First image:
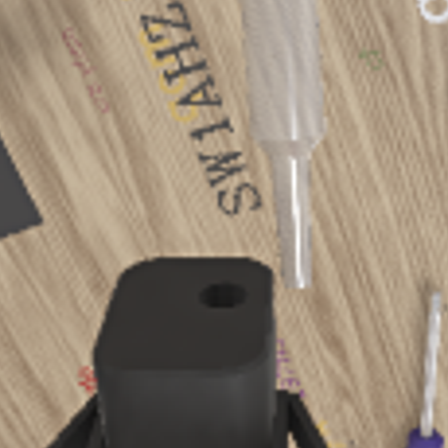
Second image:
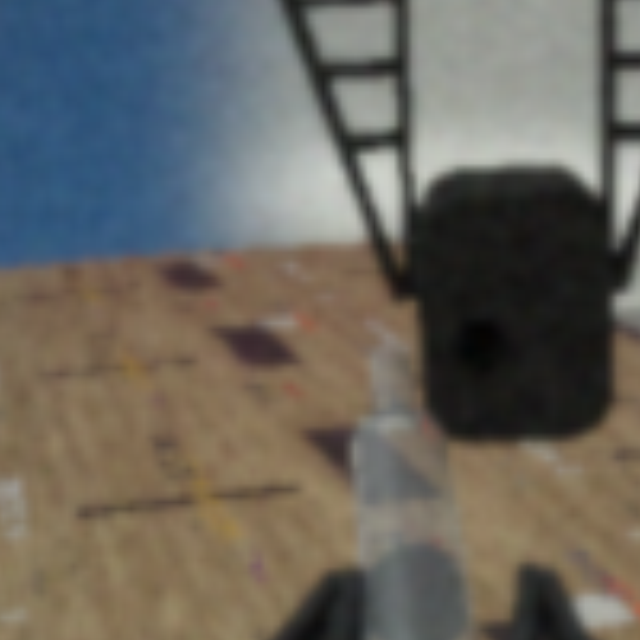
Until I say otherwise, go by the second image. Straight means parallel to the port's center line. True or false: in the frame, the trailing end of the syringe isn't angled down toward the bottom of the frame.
False
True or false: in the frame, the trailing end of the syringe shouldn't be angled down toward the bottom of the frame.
True
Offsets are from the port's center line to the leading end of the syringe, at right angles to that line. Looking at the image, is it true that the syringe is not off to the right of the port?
Yes
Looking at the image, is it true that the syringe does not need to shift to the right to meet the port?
No
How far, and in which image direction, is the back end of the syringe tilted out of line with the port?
3.4° to the right
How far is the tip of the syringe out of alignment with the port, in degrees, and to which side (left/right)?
3.4 degrees, left
